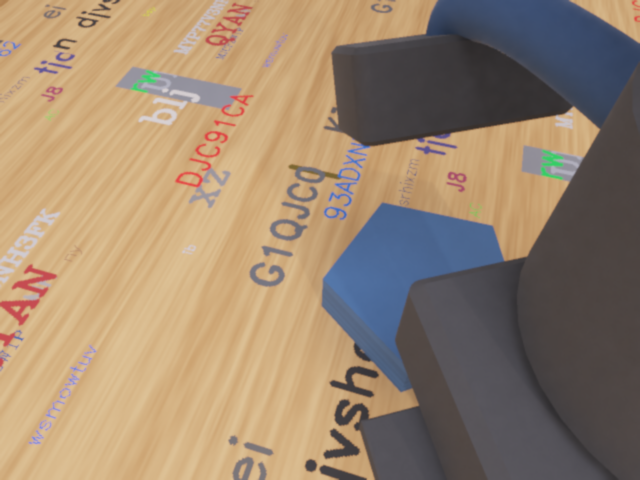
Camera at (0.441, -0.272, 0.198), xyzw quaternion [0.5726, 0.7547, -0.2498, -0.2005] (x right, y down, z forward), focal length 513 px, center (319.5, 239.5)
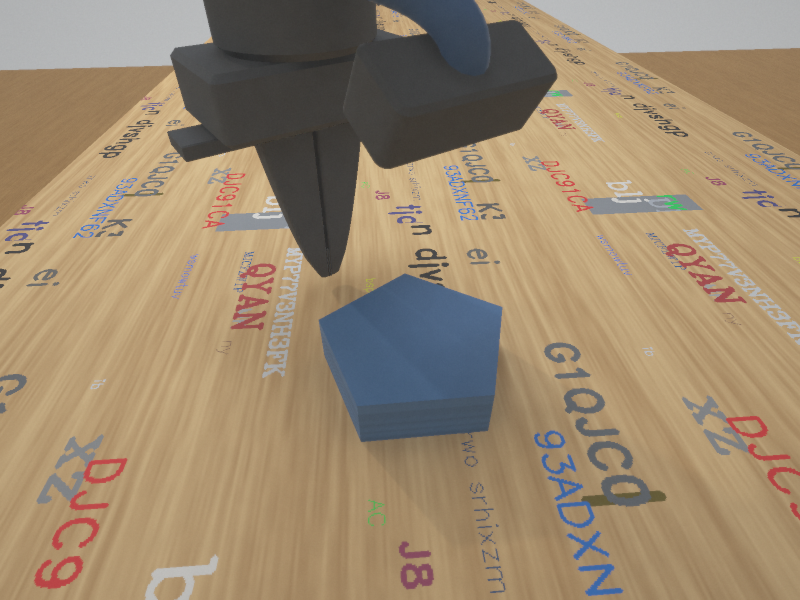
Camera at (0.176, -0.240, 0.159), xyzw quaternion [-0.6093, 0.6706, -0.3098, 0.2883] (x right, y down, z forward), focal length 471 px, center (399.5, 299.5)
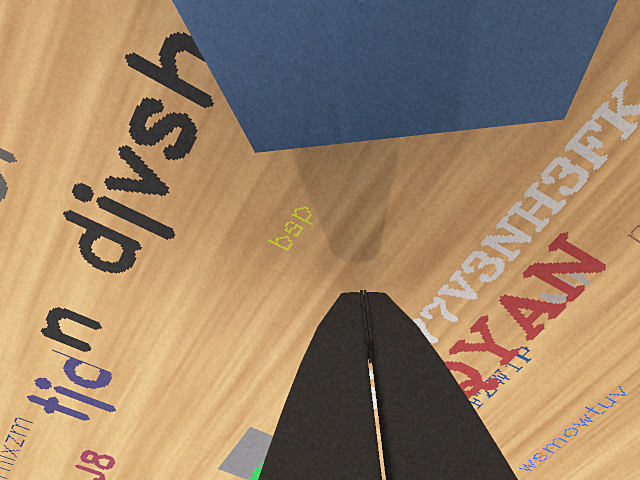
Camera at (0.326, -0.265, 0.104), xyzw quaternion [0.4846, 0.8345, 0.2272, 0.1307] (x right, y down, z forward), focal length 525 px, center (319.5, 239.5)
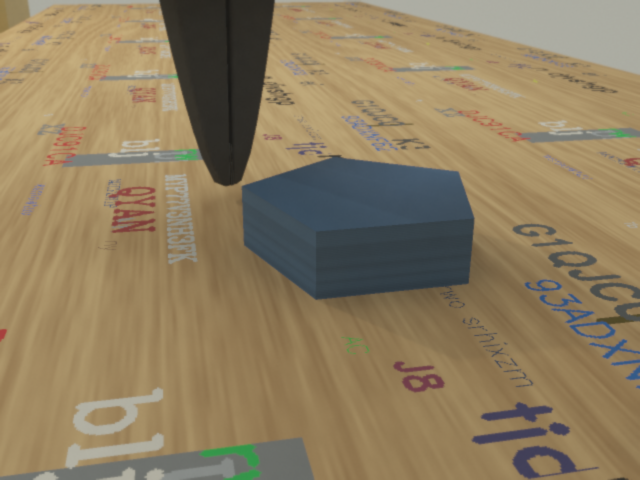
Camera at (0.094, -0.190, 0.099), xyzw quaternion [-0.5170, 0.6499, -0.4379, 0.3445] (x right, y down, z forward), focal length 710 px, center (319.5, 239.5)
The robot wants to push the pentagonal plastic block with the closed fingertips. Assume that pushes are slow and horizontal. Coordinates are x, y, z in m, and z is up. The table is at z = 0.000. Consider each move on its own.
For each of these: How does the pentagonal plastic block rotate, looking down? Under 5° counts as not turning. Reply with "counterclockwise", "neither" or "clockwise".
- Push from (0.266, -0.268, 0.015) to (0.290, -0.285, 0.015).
counterclockwise
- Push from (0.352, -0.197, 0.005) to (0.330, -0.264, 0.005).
clockwise
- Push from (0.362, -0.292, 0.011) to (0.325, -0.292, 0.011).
clockwise
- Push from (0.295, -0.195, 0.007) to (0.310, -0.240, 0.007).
neither
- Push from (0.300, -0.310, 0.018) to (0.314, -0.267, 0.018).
neither
